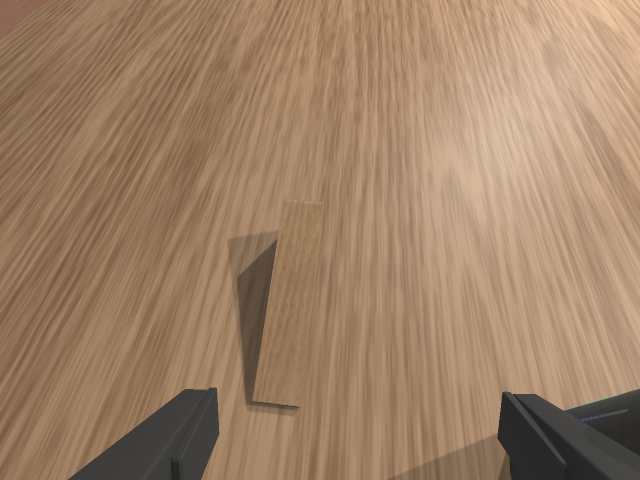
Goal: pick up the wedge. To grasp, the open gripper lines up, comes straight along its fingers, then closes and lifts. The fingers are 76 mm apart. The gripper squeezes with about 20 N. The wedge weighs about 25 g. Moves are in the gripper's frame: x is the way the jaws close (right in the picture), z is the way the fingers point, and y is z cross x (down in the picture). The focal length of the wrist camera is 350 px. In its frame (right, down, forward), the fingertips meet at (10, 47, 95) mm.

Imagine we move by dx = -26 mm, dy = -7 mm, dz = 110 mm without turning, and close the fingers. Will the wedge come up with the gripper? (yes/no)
yes

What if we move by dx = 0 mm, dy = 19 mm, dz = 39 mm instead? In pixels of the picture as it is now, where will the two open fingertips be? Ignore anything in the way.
(250, 387) and (444, 390)

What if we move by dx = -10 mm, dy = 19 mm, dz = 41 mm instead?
(225, 384) and (417, 386)

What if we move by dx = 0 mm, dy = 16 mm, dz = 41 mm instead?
(251, 376) and (443, 378)

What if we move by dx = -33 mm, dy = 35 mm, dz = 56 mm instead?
(185, 396) and (354, 399)

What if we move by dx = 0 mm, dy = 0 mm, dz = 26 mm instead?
(240, 360) and (461, 363)
